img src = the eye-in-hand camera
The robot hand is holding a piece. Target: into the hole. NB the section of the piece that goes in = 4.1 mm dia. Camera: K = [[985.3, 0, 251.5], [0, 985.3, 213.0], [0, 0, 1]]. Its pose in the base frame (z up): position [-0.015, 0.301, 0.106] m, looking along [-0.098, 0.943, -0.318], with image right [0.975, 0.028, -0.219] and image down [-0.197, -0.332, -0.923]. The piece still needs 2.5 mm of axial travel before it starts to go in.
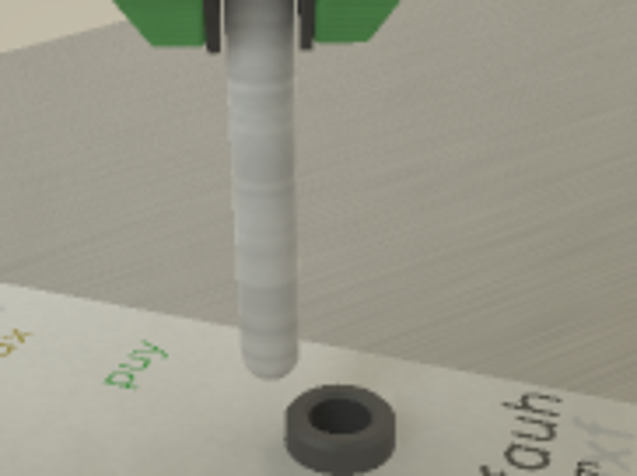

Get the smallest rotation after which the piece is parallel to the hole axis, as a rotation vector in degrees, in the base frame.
[-2, 1, 0]

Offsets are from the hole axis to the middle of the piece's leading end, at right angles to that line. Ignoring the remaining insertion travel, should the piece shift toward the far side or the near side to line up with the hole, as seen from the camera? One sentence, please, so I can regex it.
It should shift toward the near side.

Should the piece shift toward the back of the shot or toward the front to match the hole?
Toward the front

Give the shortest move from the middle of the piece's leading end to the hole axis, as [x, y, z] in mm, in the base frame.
[4.7, -1.0, -1.0]

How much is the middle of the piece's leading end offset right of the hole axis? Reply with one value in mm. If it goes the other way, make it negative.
-4.8

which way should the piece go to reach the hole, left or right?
right

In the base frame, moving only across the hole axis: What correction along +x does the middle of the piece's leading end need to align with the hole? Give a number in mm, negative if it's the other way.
+4.7

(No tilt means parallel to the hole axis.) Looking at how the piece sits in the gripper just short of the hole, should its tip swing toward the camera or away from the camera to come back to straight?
Its tip should swing 2° toward the camera.

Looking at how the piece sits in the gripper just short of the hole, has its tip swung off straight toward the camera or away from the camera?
Its tip has swung 2° away from the camera.

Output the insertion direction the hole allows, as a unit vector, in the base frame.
[-0.19, 0.08, -0.98]
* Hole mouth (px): (340, 412)
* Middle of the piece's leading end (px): (271, 374)
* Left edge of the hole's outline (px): (308, 411)
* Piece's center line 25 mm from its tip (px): (258, 22)
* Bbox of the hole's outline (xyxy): [308, 394, 371, 431]
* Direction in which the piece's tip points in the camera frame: [0.04, 0.90, 0.43]
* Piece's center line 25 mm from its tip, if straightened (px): (263, 19)
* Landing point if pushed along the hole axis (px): (271, 404)
